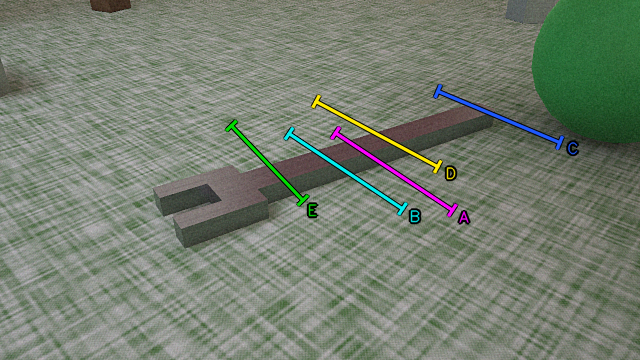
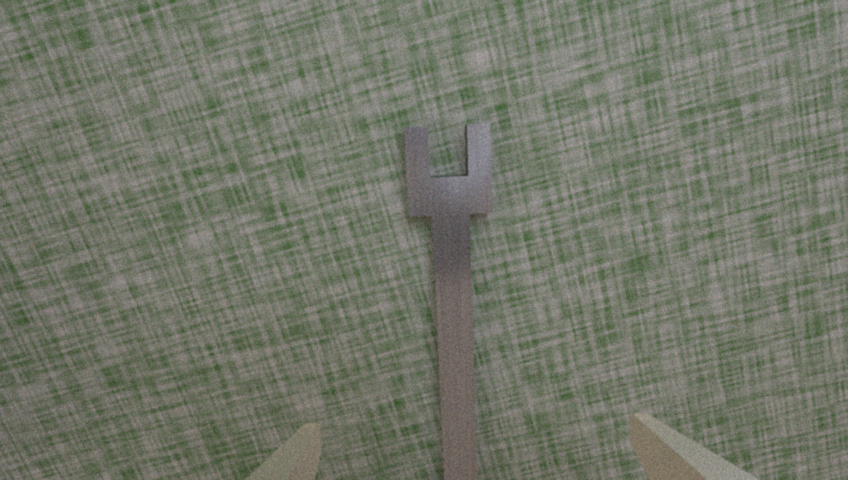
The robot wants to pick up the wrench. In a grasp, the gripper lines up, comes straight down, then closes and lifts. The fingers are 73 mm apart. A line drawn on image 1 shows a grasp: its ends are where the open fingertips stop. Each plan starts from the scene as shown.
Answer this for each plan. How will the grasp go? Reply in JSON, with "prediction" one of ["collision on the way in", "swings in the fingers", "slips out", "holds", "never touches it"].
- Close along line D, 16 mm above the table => {"prediction": "never touches it"}
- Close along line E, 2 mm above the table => {"prediction": "holds"}
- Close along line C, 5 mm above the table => {"prediction": "collision on the way in"}
